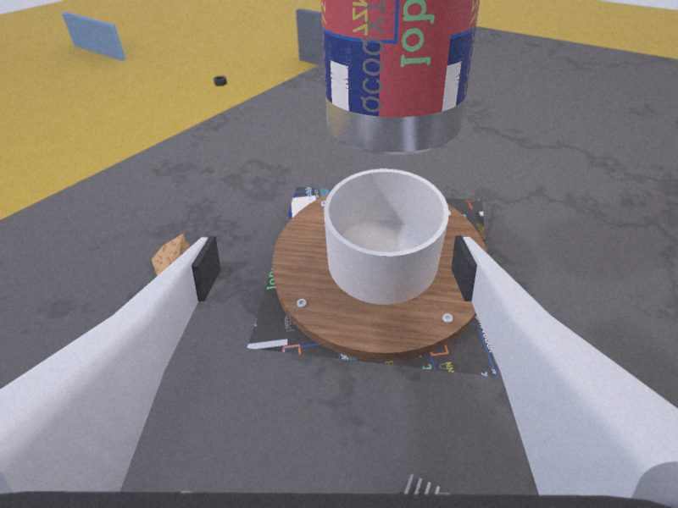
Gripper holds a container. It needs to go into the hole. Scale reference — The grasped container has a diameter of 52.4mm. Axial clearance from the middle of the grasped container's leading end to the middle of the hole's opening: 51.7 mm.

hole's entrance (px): (385, 208)
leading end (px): (393, 127)
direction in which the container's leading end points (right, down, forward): [0.03, 0.78, 0.62]
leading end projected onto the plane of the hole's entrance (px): (387, 219)
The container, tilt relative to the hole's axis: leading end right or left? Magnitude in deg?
right, 1°
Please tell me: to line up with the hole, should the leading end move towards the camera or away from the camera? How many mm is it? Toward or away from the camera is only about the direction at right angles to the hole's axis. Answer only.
away, 7.2 mm
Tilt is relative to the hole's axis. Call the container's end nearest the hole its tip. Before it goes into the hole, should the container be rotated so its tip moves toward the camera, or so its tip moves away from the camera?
It should be rotated so its tip moves away from the camera.
